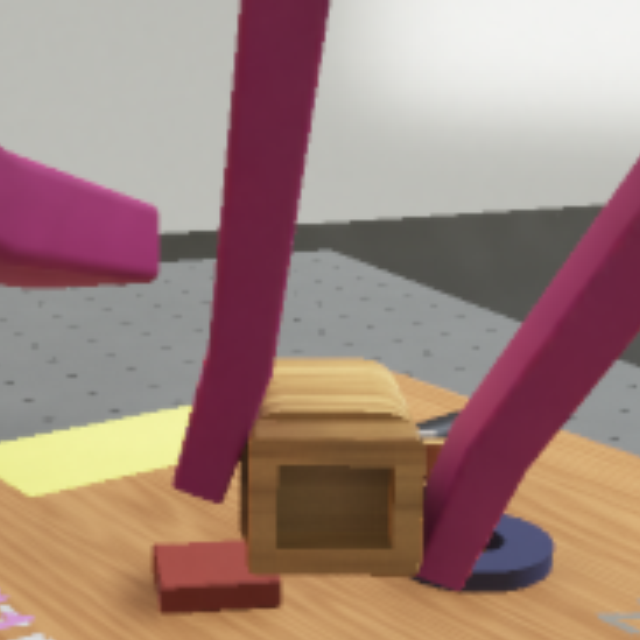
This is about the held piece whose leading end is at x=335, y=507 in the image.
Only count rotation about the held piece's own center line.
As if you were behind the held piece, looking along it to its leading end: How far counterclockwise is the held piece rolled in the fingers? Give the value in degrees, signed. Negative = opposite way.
-20
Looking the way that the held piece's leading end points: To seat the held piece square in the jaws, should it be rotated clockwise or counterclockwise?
counterclockwise
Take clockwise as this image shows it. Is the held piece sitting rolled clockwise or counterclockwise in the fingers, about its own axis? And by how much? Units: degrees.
20° counterclockwise
